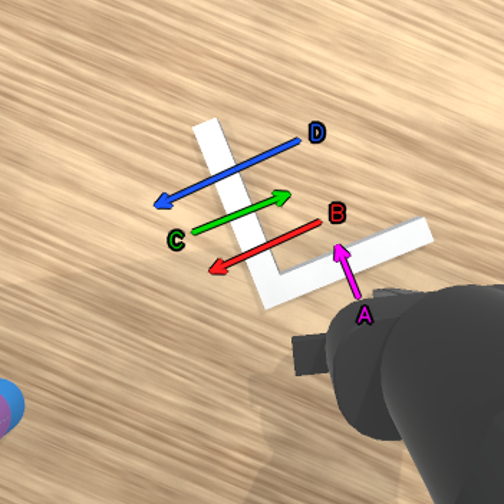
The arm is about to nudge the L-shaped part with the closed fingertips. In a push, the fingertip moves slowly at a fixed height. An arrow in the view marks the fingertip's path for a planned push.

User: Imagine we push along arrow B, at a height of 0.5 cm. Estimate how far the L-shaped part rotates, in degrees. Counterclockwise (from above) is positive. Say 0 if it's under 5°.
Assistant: 0
